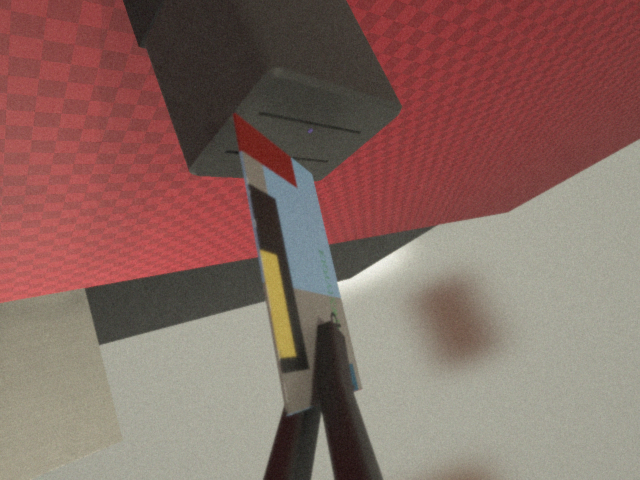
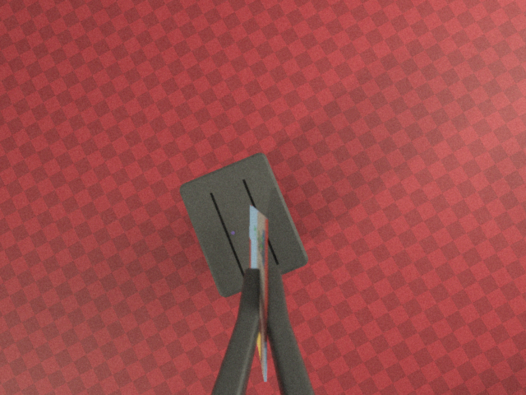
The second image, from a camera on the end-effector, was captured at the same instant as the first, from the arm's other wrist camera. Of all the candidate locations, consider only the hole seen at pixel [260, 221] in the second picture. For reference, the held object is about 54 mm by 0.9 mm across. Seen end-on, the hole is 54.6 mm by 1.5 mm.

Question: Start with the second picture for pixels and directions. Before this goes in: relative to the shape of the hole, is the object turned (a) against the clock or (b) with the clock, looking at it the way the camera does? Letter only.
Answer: b
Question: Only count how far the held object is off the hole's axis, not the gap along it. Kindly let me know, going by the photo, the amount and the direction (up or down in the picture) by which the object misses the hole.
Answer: Down, 17.2 mm
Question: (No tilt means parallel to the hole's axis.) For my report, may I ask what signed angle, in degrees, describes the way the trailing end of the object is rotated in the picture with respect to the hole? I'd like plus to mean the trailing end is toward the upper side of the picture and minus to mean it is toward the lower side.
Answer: -6°
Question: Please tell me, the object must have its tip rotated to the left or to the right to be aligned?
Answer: To the right.
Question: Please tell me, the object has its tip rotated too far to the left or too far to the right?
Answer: Too far to the left.
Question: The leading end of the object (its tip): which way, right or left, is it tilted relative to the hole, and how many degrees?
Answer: Left, 8°
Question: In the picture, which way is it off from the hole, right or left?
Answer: left
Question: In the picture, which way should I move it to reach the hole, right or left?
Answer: right
